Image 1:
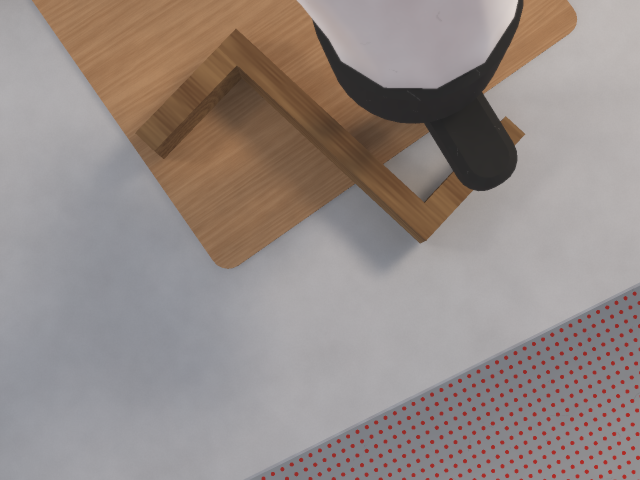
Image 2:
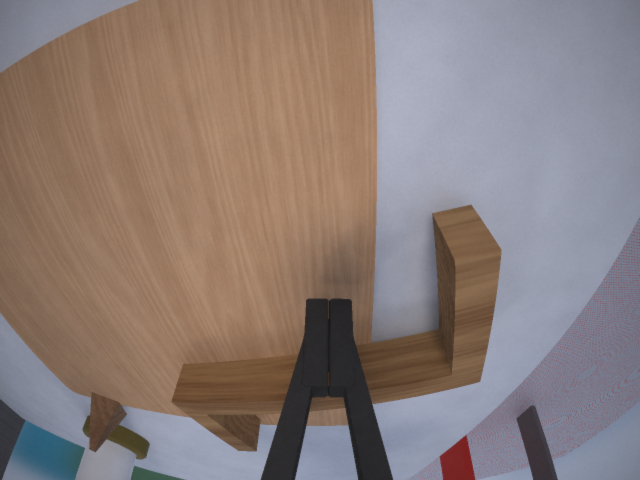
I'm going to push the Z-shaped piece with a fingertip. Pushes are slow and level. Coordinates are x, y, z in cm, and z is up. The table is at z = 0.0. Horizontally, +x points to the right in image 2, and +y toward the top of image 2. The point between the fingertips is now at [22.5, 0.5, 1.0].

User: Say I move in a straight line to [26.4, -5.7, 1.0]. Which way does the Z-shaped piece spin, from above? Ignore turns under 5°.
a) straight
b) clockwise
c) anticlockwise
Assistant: b
